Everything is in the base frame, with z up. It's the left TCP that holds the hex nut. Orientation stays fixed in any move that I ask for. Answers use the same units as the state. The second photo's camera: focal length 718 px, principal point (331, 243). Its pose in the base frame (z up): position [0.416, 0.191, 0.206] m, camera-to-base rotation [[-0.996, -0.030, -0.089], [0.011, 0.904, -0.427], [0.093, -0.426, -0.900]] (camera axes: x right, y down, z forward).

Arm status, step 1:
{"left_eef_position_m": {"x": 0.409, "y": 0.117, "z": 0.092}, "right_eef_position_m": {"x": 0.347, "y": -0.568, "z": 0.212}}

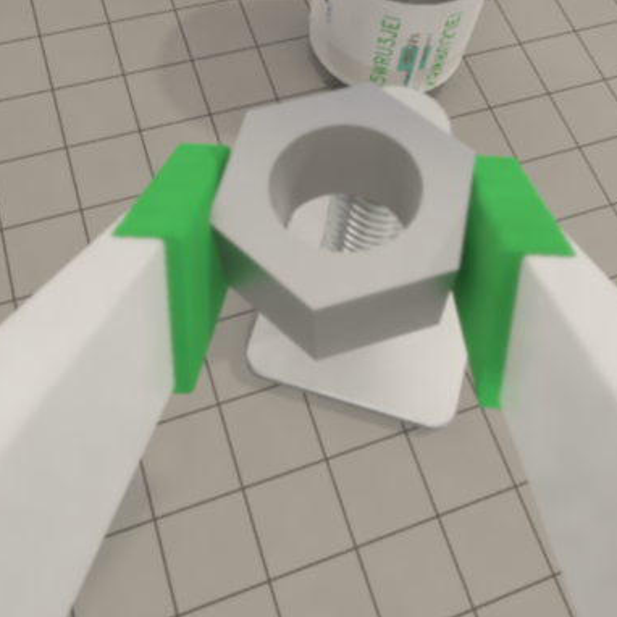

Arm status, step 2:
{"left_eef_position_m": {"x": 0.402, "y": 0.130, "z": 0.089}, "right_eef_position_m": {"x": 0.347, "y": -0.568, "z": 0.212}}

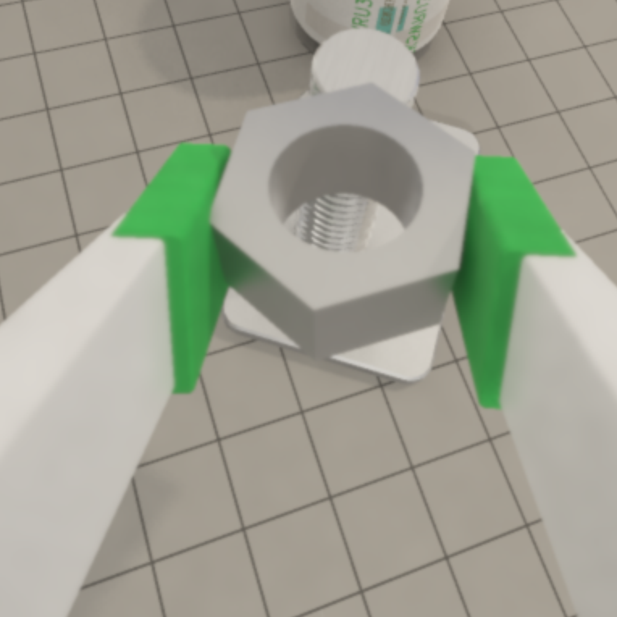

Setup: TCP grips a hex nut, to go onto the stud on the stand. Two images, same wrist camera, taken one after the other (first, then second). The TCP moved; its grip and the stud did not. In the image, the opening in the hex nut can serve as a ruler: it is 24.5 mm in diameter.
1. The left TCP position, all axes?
{"x": 0.402, "y": 0.130, "z": 0.089}
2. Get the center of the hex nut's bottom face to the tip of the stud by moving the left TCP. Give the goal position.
{"x": 0.396, "y": 0.086, "z": 0.086}
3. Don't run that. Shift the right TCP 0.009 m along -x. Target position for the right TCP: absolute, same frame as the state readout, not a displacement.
{"x": 0.338, "y": -0.568, "z": 0.212}
